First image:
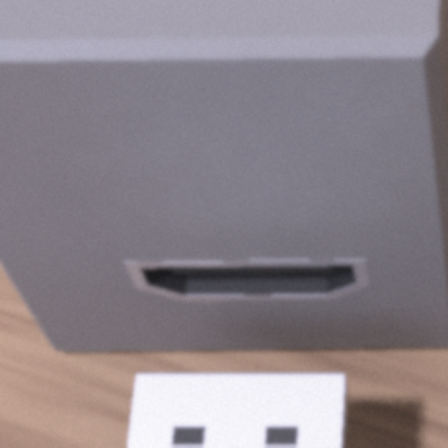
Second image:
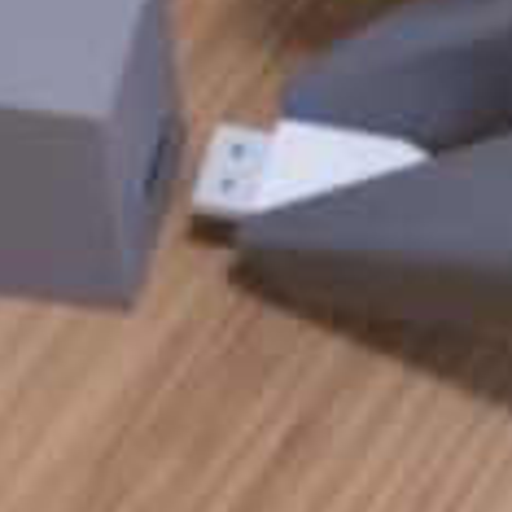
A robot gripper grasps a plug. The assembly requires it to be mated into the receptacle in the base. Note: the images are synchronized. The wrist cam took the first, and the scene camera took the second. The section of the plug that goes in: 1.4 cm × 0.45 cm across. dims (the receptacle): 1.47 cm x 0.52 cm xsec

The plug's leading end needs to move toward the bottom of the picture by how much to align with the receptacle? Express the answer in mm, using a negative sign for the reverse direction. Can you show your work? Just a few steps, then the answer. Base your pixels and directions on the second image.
Tip at [204, 171], receptacle at [157, 160]
Gap along the axis ≈ 6.9 mm
Pushed straight in, it lands at [157, 164]
Its miss has a component of 4.8 px toward the bottom of the picture
Scale that way ≈ 6.95 px/mm
Offset = 4.8 / 6.95 = 0.7 mm
=> -0.7

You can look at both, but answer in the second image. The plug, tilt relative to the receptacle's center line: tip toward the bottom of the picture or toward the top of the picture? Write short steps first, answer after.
Tip at [204, 171]
10 mm back along its center line: [271, 183]
If it were straight, that would be at [271, 181]
The difference has a component of 2.6 px toward the bottom of the picture
At about 6.96 px/mm, that's 2.6 / 6.96 = 0.4 mm
Its tail end leans asin(0.4 / 10) = 2° that way, so its tip points toward the top of the picture
=> up

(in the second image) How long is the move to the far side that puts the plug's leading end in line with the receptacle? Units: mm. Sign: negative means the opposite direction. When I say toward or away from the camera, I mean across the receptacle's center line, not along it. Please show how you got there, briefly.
The second image: tip at [204, 171], receptacle at [157, 160]
The first image: tip at [245, 381], receptacle at [251, 280]
Let g be the gap along the axis, d the offset away from the second image's camera, and s the offset downward in the second image
s ≈ 0.7 mm
In the second image it looks 6.9 mm out along the axis: 0.98 g + 0.22 d = 6.9
In the first image it looks 0.2 mm across the axis (right is positive): 0.7 d - 0.71 s = 0.2
Solving: g = 6.8 mm, d = 1.0 mm
=> -1.0

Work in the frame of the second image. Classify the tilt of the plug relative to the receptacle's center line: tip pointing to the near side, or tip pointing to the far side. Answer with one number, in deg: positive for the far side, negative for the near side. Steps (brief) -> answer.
If it were straight, the plug would be seen about 78° from end-on
It's seen about 80° from end-on
Its tail end leans 80 - 78 = 2° to the far side, so its tip points to the near side
=> -2

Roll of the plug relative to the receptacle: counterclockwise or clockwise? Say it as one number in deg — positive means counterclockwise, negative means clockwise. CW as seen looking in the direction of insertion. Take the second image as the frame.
0
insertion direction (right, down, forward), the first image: [-0.01, -0.82, 0.57]
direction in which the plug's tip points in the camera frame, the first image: [0.00, -0.85, 0.53]
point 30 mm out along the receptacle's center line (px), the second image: [360, 188]
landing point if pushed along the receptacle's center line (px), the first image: [253, 286]
